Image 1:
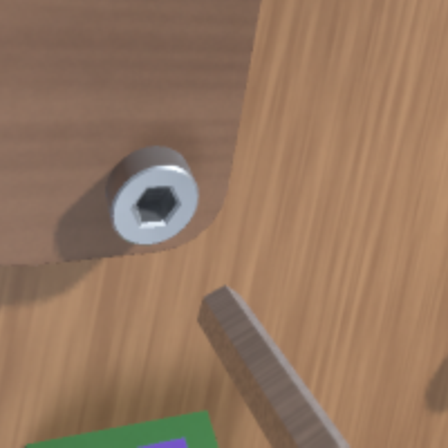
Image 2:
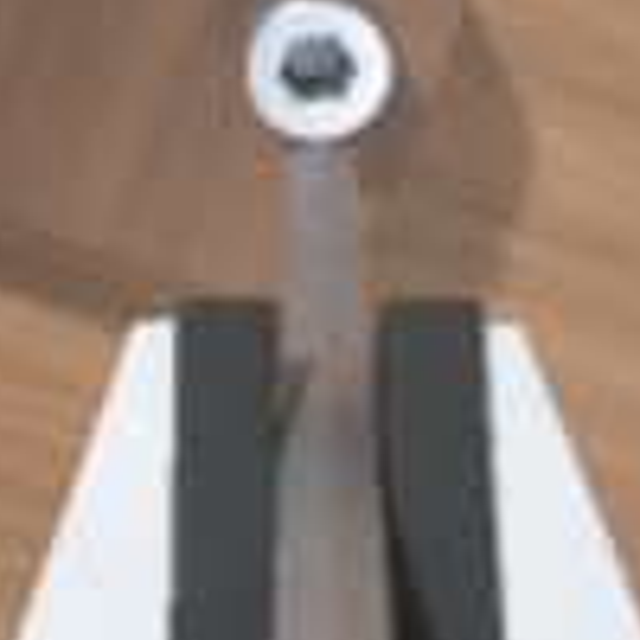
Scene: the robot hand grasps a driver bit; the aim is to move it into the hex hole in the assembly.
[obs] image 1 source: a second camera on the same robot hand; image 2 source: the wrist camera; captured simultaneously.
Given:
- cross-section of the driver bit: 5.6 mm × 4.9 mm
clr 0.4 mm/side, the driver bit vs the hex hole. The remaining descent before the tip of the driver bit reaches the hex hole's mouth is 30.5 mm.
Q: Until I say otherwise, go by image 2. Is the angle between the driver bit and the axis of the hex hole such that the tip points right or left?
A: right

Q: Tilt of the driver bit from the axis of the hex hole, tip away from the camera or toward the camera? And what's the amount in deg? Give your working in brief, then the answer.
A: If it were straight, the driver bit would be seen about 22° from end-on
It's seen about 16° from end-on
Its rear end leans 22 - 16 = 6° toward the camera, so its tip points away from the camera
Answer: away, 6 degrees

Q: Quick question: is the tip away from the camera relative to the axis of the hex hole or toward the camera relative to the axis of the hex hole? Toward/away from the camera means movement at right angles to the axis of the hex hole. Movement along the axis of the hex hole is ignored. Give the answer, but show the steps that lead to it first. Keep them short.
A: Image 2: tip at (321, 173), hex hole at (318, 72)
Image 1: tip at (217, 306), hex hole at (156, 206)
Let g be the gap along the axis, d the offset away from image 2's camera, and s the offset to the right in image 2
s ≈ -1.0 mm
In image 2 it looks 7.4 mm out along the axis: 0.34 g + 0.94 d + 0.01 s = 7.4
In image 1 it looks 14.1 mm out along the axis: 0.5 g + 0.11 d + 0.86 s = 14.1
Solving: g = 30.6 mm, d = -3.2 mm
Answer: toward

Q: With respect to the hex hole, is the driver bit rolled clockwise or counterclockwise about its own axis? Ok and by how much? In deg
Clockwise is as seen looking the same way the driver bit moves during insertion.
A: counterclockwise, 22 degrees

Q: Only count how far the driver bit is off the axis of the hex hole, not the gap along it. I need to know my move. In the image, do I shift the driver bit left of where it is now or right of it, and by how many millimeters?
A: Right of it, 1.0 mm

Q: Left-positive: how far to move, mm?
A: -1.0 mm
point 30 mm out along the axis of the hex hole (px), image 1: (197, 325)
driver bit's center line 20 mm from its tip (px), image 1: (282, 404)
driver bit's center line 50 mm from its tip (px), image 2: (326, 434)
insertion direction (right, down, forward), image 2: [-0.03, -0.46, 0.88]
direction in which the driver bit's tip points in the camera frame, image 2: [0.02, -0.37, 0.93]
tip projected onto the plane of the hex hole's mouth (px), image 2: (301, 41)
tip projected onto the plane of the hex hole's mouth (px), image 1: (172, 190)

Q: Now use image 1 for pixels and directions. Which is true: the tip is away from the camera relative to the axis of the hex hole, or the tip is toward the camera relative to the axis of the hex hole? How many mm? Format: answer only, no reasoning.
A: toward, 1.3 mm

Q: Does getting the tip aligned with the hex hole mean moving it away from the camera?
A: yes
